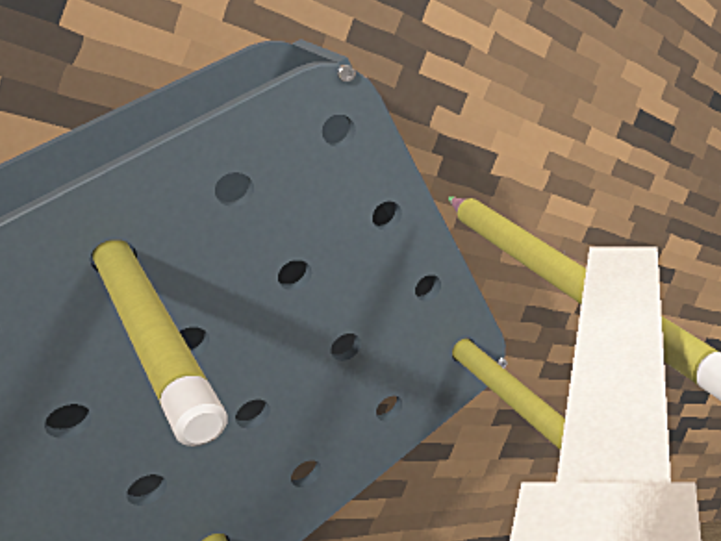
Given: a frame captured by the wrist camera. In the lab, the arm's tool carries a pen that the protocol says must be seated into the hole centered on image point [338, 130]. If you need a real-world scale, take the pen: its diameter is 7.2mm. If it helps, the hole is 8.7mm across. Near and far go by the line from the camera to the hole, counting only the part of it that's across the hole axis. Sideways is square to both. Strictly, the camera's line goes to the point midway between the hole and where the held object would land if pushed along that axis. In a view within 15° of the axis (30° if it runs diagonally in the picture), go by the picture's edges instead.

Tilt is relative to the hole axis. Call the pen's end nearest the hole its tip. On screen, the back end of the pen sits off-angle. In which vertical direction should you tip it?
Up
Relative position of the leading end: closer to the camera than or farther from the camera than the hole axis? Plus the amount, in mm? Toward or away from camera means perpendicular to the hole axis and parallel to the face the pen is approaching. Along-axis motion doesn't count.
farther, 32.8 mm
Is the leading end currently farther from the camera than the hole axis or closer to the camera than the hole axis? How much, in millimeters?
farther, 32.8 mm
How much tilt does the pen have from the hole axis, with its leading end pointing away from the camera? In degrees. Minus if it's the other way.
+1
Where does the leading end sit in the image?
[449, 198]
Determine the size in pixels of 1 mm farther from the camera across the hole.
3.8
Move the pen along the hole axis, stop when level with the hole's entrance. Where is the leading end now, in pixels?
[432, 188]
